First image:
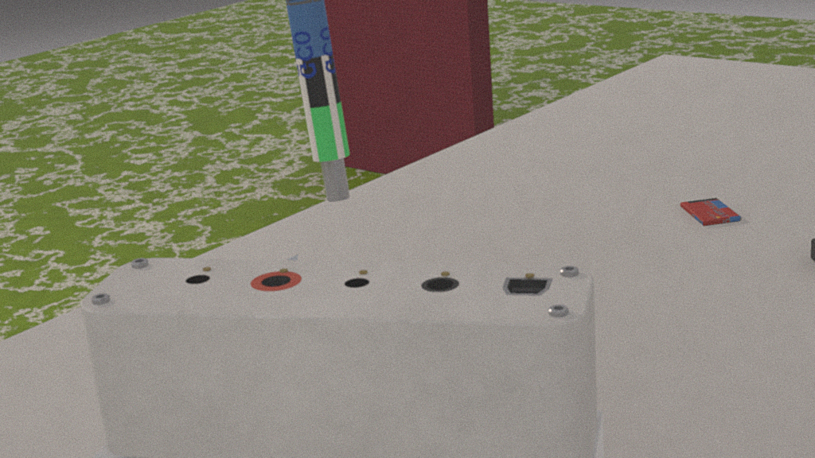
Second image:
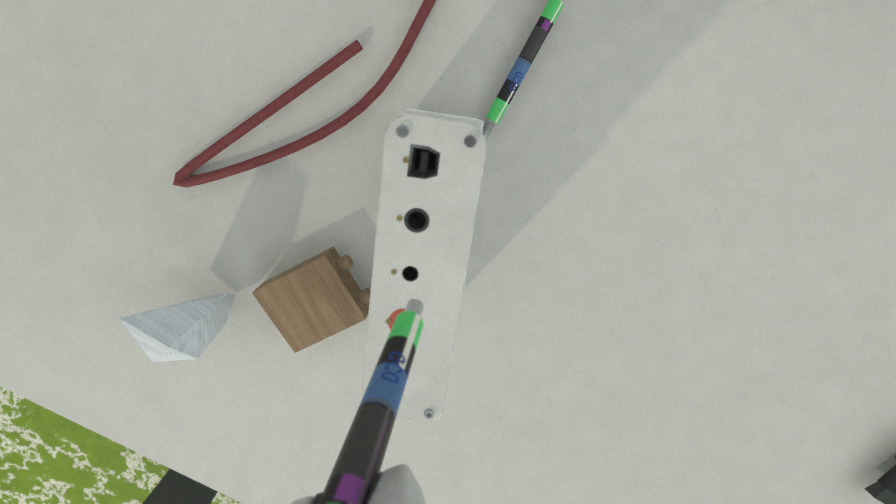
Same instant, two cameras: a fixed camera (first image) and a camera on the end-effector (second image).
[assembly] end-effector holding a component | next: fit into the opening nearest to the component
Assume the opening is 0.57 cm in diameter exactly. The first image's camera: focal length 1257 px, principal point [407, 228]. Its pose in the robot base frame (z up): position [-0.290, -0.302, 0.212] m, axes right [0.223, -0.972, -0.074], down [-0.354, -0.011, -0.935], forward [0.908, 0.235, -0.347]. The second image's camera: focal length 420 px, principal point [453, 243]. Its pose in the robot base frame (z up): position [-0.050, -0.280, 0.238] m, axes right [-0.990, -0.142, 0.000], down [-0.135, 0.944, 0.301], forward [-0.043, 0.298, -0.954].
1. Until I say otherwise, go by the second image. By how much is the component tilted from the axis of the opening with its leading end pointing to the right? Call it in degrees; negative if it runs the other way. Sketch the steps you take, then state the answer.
Leading end at [415, 305]
50 mm back along its center line: [365, 445]
If it were straight, that would be at [391, 428]
The difference has a component of 21.7 px to the left
At about 5.49 px/mm, that's 21.7 / 5.49 = 4.0 mm
Its rear end leans asin(4.0 / 50) = 5° that way, so its leading end points to the right
Final answer: 5

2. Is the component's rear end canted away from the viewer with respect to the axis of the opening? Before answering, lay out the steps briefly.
If it were straight, the component would be seen about 26° from end-on
It's seen about 33° from end-on
Its rear end leans 33 - 26 = 7° away from the viewer, so its leading end points toward the viewer
Final answer: Yes

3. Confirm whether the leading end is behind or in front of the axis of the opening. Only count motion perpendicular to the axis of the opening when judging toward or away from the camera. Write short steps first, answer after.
The second image: leading end at [415, 305], opening at [410, 273]
The first image: leading end at [338, 198], opening at [356, 282]
Let g be the gap along the axis, d the offset away from the second image's camera, and s the offset to the right in the second image
s ≈ 3.8 mm
In the second image it looks 8.7 mm out along the axis: 0.38 g + 0.92 d - 0.03 s = 8.7
In the first image it looks 18.3 mm out along the axis: 0.92 g + 0.15 d - 0.35 s = 18.3
Solving: g = 21.2 mm, d = 0.8 mm
Final answer: Behind
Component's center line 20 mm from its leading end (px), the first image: [322, 107]
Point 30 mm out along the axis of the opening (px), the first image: [344, 154]
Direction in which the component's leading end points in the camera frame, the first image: [0.15, 0.96, 0.24]
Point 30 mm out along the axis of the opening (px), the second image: [399, 314]
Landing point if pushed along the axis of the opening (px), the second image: [420, 278]
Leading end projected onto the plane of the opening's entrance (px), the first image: [347, 289]

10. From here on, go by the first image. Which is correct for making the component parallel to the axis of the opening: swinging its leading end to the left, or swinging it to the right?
Left

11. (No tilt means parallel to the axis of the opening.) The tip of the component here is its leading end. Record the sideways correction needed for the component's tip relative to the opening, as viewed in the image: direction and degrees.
Left, 4°

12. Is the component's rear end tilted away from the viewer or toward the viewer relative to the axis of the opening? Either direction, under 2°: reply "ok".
Away

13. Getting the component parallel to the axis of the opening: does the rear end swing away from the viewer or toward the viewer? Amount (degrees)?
7° toward
